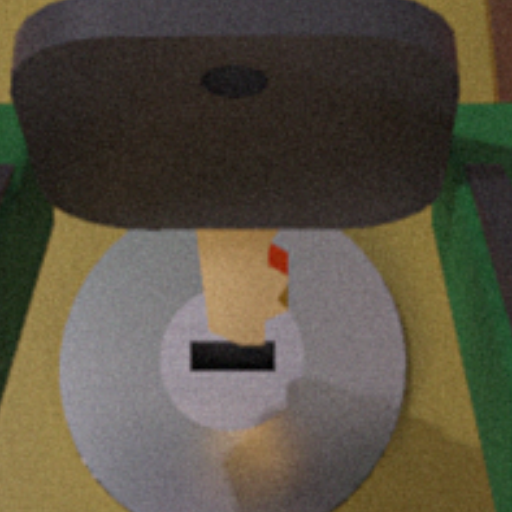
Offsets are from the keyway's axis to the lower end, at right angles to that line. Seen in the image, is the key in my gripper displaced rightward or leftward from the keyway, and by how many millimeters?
Rightward, 1.8 mm

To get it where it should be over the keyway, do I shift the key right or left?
left

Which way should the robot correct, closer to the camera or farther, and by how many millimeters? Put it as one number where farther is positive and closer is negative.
+1.0 mm

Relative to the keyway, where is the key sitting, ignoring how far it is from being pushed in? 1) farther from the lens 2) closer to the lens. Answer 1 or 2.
2
